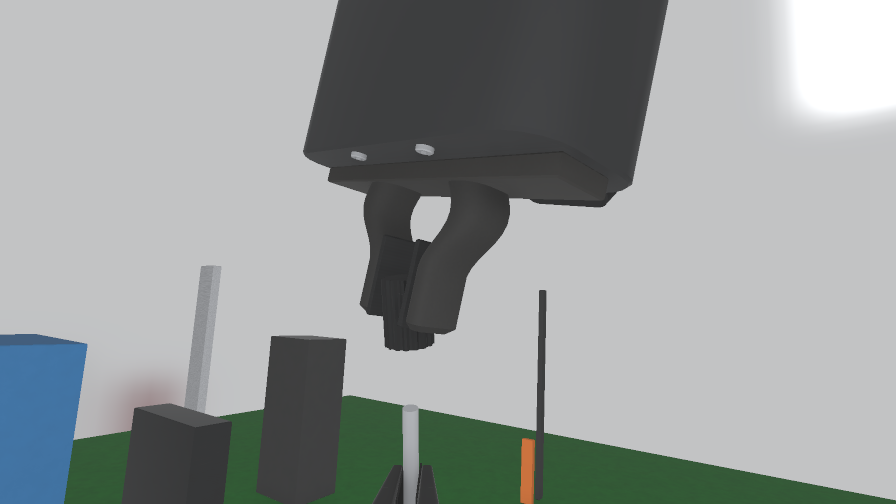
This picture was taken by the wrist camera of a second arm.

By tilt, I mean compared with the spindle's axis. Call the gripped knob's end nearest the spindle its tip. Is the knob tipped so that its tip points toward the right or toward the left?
Its tip points toward the right.
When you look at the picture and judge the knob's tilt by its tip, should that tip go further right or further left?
The tip should go further left.
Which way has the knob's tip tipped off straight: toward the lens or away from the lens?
Toward the lens, by 3°.
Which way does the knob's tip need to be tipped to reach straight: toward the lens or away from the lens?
Away from the lens, by 3°.
